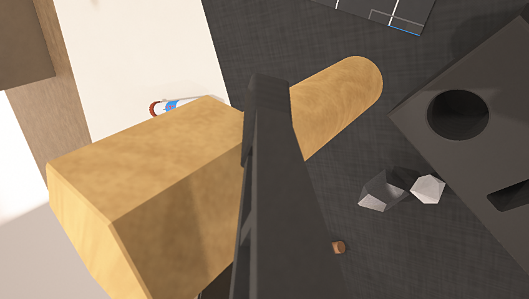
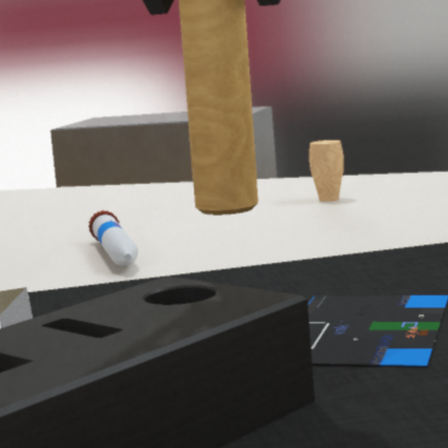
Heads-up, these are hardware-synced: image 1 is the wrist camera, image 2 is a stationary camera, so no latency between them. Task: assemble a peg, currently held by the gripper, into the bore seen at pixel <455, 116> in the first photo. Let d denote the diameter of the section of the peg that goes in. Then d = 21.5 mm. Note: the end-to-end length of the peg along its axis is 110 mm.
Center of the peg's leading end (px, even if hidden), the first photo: (358, 81)
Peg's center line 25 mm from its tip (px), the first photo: (328, 101)
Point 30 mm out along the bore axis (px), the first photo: (435, 147)
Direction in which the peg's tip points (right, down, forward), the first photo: [0.62, -0.43, 0.66]
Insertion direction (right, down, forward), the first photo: [0.62, -0.43, 0.65]
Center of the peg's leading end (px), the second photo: (227, 210)
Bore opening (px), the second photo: (180, 294)
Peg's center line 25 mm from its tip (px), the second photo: (221, 136)
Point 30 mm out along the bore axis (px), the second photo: (171, 199)
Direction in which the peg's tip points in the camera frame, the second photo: [0.08, 0.99, 0.15]
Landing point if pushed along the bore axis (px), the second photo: (231, 266)
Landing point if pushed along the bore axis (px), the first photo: (376, 69)
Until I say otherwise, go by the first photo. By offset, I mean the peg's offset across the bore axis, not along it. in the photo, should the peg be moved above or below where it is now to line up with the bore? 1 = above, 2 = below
2
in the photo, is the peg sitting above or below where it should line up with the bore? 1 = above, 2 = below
1
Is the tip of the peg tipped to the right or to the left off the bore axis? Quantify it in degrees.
0°
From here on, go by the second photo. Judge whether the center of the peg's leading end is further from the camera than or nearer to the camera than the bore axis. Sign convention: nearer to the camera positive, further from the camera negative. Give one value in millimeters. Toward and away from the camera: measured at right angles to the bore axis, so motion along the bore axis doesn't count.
-33
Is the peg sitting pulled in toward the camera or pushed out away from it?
Pushed out away from the camera, 33 mm.
